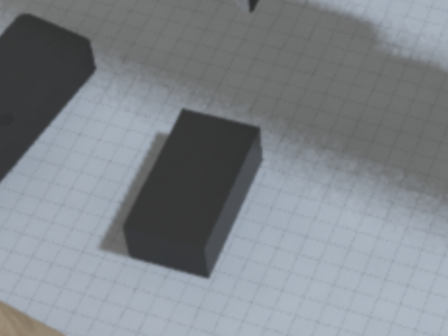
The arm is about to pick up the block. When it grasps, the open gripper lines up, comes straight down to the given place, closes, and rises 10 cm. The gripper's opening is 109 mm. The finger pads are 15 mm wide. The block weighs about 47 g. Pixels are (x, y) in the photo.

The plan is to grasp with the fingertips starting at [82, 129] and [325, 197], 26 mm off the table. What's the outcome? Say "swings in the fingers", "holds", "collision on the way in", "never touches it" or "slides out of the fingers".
never touches it
